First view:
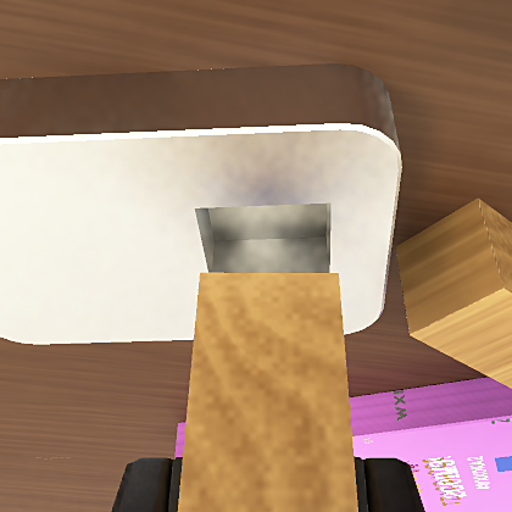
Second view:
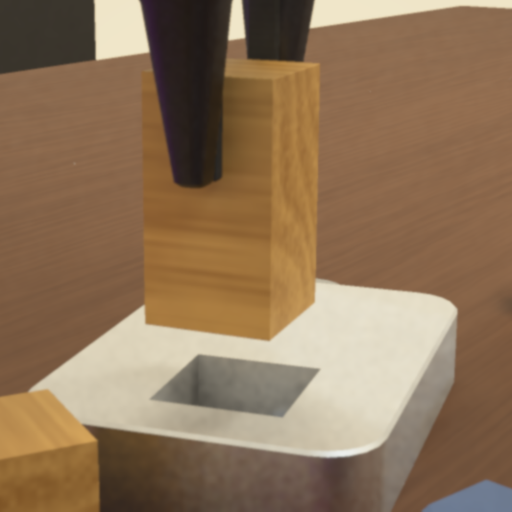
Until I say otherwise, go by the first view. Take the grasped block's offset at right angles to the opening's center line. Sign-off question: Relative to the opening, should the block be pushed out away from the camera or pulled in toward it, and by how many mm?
In toward the camera, 0.8 mm
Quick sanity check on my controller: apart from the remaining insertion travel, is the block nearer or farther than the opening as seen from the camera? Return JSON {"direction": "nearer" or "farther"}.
{"direction": "farther"}
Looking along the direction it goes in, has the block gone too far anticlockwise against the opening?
No
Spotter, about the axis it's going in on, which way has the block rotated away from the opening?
Clockwise
